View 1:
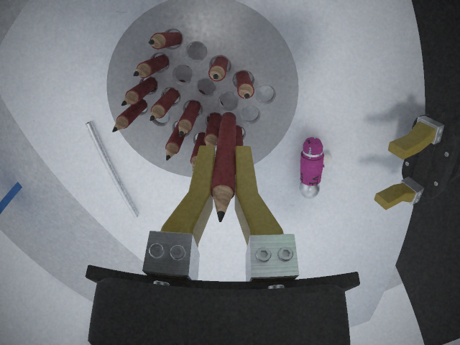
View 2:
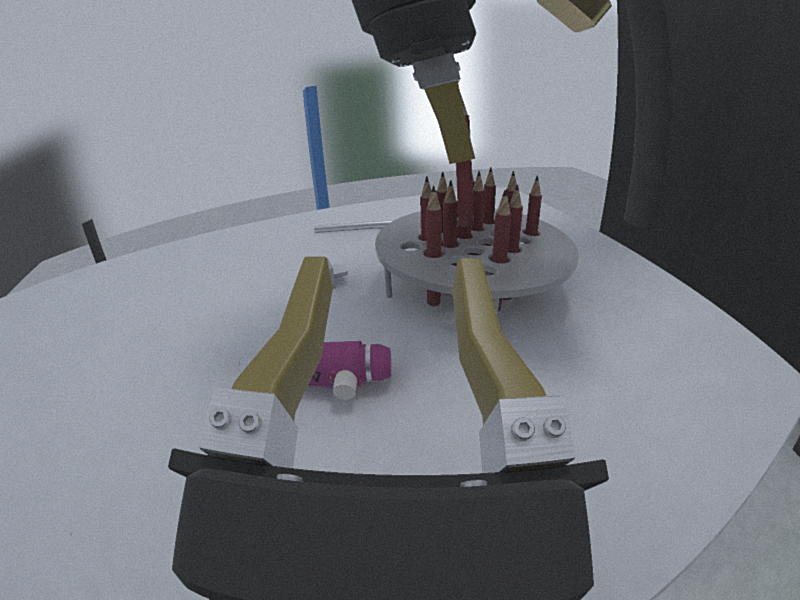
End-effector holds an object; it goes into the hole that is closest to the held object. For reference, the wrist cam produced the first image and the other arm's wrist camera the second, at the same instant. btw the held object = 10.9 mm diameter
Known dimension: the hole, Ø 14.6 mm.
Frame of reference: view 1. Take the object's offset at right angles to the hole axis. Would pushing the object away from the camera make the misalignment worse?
Yes
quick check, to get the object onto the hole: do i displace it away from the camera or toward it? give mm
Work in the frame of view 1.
toward the camera, 7 mm
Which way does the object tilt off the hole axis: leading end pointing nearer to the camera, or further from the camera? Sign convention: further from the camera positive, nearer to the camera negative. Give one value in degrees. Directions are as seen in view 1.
-3.1
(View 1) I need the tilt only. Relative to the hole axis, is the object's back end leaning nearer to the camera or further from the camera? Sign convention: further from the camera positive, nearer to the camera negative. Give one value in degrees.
+3.1
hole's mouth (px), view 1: [228, 101]
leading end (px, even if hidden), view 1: [228, 118]
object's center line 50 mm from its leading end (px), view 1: [225, 157]
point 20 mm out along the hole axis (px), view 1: [228, 109]
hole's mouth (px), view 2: [473, 250]
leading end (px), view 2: [465, 225]
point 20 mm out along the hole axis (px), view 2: [475, 225]
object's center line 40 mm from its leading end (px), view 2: [463, 169]
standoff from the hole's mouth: 20 mm
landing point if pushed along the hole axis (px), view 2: [464, 250]
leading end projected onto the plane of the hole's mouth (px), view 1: [229, 109]
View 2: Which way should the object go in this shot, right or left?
It should go right.
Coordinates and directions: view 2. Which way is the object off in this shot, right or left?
It's off to the left.
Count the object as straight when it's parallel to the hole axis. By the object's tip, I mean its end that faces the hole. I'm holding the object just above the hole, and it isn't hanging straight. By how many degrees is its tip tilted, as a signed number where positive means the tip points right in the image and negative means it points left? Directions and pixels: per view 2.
3.1°
